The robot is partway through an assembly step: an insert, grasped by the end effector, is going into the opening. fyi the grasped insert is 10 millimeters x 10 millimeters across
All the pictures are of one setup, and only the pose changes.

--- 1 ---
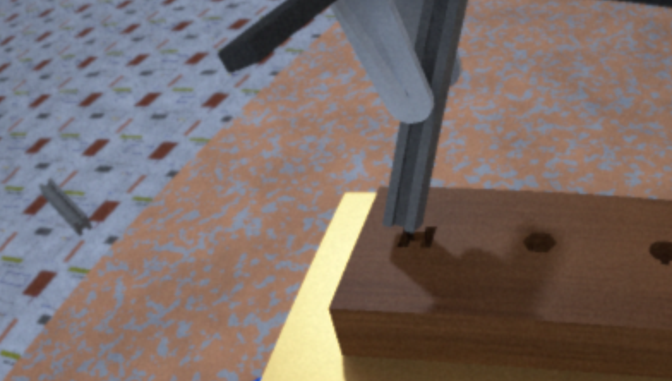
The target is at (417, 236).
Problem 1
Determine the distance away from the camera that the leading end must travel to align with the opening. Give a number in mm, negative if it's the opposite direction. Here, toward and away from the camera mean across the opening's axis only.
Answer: -1
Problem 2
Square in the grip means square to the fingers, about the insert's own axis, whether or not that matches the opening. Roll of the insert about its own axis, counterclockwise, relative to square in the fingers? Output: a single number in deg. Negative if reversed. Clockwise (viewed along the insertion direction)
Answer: 4.3
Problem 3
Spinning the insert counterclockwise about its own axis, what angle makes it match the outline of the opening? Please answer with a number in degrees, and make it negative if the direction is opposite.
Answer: 5.1
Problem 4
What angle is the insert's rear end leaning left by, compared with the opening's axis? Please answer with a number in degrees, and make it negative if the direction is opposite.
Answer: -17.9
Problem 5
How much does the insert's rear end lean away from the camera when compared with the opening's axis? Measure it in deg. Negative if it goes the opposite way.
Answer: 18.0
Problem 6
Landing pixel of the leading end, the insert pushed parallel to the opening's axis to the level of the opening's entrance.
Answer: (404, 236)
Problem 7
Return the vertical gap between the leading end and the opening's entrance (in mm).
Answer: 5 mm

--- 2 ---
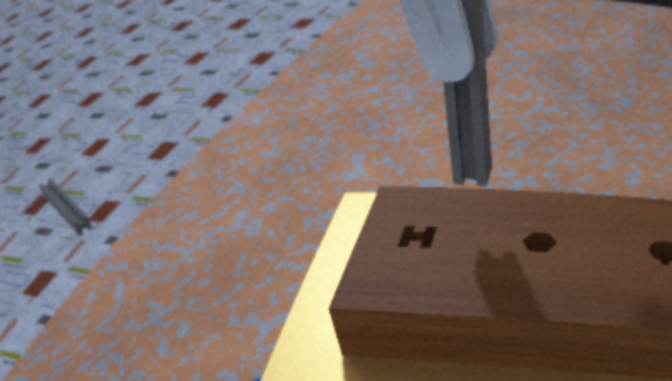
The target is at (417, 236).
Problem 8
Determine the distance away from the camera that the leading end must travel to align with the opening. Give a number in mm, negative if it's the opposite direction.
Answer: -3
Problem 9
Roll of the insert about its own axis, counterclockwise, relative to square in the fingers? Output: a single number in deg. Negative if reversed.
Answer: 15.9
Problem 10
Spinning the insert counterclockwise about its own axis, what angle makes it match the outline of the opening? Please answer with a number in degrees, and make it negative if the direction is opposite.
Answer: 0.7
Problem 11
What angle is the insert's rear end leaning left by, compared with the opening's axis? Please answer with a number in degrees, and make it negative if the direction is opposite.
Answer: 0.0
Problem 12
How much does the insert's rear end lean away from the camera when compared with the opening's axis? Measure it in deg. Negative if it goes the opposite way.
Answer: 0.0
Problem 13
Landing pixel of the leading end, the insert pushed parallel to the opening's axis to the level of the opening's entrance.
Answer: (477, 224)
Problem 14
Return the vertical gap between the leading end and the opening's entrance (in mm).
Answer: 19 mm

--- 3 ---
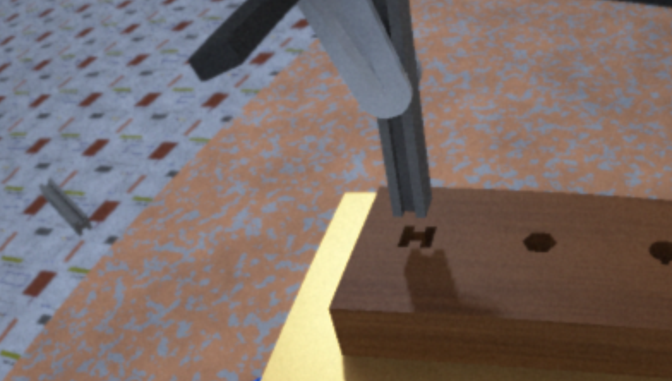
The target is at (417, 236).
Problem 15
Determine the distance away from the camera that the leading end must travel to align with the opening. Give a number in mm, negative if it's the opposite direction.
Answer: 0
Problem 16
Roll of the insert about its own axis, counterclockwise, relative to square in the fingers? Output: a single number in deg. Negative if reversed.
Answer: 0.0
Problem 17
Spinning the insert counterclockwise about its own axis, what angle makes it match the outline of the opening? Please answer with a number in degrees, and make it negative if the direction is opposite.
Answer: 0.0
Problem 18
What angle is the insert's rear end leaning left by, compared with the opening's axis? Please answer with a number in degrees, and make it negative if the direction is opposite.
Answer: 0.0
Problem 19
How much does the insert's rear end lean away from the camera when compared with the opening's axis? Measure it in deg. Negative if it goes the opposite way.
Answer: 0.0
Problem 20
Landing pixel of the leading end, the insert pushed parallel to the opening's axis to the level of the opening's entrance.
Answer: (417, 236)
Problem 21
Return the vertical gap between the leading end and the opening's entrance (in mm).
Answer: 11 mm

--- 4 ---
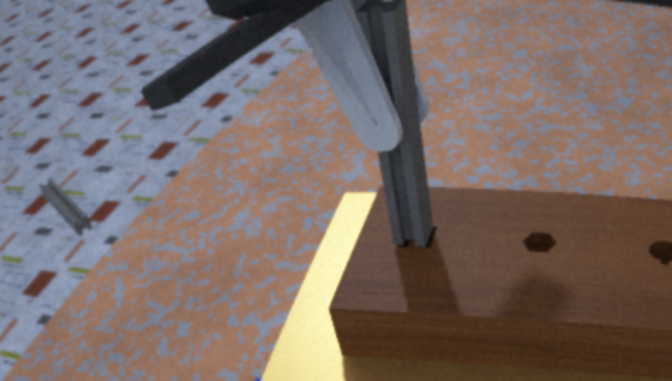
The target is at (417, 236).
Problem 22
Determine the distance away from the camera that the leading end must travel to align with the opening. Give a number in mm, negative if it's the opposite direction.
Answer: 1
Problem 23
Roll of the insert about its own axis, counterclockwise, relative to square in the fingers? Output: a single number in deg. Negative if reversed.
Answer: 15.0
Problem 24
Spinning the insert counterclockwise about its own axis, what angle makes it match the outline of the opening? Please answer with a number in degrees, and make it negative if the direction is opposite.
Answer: 3.6
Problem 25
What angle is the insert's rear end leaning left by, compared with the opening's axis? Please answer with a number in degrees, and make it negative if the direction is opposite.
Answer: 0.0
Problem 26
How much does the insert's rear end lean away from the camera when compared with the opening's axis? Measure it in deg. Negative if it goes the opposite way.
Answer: 0.0
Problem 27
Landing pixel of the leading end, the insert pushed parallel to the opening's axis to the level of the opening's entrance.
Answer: (414, 238)
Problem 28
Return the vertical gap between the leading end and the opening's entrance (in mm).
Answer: 1 mm

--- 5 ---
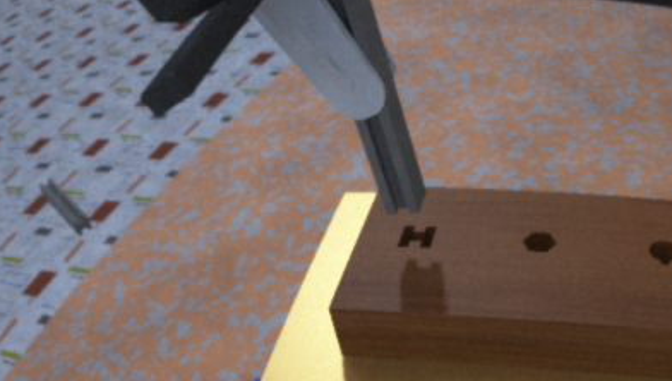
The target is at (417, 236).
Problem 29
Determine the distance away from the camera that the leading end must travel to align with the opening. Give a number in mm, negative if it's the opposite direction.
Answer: 2
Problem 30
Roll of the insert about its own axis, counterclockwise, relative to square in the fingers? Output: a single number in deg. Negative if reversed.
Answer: -2.3
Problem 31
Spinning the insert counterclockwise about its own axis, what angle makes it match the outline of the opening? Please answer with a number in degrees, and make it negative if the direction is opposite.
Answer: 0.5
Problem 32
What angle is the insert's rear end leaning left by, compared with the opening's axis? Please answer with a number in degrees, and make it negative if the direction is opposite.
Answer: 7.2
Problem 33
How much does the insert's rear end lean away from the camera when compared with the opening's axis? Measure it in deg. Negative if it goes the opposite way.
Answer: -1.3
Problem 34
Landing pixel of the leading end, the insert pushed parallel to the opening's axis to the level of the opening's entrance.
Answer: (412, 240)
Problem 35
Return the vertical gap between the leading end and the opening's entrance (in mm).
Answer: 15 mm

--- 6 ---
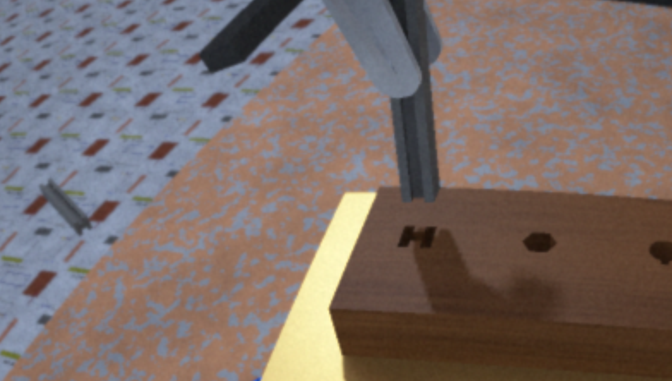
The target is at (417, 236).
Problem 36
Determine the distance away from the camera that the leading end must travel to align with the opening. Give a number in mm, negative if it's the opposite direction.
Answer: -7
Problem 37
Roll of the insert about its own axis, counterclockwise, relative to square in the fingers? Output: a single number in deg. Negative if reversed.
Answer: 10.7
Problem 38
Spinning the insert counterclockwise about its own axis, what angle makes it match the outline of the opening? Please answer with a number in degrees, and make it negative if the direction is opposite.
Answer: -1.5
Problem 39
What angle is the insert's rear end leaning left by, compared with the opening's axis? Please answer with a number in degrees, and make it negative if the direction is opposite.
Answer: -1.5
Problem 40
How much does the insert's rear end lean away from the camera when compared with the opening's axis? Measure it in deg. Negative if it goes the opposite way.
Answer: 9.7
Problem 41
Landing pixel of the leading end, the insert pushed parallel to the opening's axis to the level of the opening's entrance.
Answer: (425, 220)
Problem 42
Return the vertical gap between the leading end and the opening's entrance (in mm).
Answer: 10 mm

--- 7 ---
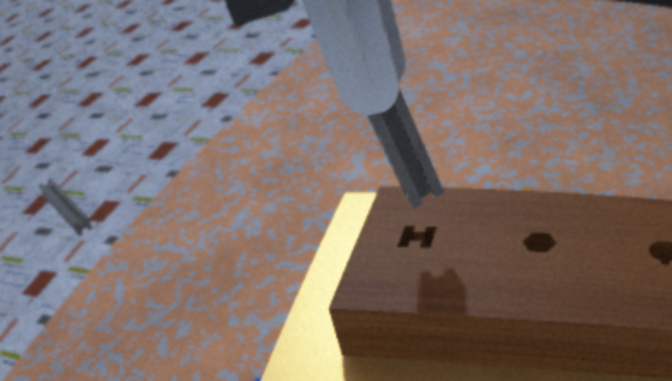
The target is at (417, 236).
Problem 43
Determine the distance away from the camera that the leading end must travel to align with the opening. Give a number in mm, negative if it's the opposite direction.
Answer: 3
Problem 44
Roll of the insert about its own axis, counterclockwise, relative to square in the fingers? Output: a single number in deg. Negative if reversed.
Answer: 21.7
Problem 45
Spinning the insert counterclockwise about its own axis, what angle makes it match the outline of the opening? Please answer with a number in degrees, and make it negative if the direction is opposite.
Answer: -31.9
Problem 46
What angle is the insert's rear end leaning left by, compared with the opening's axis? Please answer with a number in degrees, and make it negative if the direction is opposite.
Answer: 13.2
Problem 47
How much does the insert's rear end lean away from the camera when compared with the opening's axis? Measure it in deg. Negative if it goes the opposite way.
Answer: -3.9
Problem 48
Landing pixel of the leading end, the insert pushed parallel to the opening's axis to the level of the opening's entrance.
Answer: (430, 240)
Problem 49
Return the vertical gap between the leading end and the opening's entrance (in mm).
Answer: 19 mm

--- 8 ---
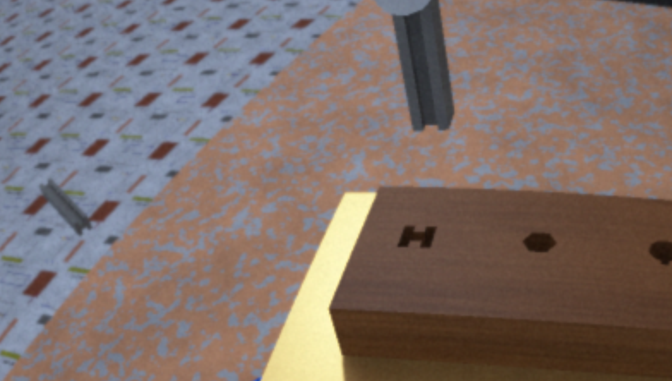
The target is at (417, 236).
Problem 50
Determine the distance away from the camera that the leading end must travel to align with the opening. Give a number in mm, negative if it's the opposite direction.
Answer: 2
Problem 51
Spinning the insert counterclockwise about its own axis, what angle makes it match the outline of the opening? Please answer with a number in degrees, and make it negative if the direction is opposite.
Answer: -1.8
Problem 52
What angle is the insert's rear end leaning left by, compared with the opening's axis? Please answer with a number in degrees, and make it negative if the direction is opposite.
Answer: 2.6
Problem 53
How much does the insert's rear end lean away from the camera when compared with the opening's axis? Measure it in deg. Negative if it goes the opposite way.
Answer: 0.7
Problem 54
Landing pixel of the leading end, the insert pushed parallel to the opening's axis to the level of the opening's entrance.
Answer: (447, 236)
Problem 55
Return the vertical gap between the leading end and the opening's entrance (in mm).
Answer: 41 mm
